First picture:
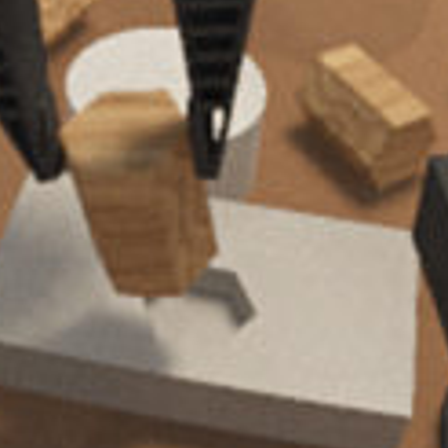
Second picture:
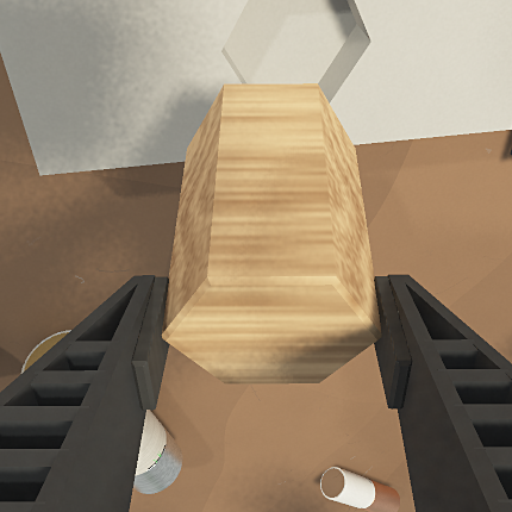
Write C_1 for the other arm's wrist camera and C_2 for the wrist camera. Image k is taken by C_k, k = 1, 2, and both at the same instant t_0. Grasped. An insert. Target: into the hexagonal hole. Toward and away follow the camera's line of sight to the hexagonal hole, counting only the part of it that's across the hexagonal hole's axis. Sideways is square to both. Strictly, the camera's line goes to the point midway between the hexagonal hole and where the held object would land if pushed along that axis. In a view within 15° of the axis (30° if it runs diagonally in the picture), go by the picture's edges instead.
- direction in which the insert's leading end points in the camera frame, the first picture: [0.22, 0.71, 0.67]

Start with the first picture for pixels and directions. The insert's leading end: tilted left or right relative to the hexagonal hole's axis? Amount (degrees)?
right, 13°
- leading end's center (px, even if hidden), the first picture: (157, 254)
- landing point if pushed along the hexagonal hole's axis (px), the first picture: (152, 318)
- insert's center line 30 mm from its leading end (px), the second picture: (271, 301)
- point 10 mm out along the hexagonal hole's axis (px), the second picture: (313, 72)

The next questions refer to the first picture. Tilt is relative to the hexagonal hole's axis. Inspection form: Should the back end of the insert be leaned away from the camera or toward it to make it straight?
The back end should be leaned 5° away from the camera.

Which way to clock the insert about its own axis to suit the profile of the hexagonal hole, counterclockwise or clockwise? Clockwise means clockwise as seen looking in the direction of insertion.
clockwise

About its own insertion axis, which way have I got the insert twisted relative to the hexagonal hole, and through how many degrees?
Counterclockwise, through 2 degrees.
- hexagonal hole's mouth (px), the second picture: (298, 46)
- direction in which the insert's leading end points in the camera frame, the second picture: [0.00, -0.78, 0.62]
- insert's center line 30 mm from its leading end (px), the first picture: (129, 151)

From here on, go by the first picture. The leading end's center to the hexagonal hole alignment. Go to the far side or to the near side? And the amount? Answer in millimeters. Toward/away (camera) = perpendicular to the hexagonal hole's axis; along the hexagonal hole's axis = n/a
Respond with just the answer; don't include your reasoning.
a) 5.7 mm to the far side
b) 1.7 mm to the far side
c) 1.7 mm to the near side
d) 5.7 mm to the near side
a

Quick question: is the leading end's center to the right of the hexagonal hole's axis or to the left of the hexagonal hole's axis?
left

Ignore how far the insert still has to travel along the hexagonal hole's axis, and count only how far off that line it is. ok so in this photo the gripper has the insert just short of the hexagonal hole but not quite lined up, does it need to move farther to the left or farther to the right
farther to the right
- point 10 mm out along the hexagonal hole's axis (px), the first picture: (201, 272)
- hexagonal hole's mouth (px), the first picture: (198, 303)
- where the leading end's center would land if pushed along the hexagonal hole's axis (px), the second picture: (247, 86)
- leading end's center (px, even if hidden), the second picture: (271, 145)

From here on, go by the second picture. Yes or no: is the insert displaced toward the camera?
No

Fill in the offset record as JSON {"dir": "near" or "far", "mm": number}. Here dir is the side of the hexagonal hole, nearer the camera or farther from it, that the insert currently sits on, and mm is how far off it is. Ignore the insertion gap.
{"dir": "far", "mm": 2.0}
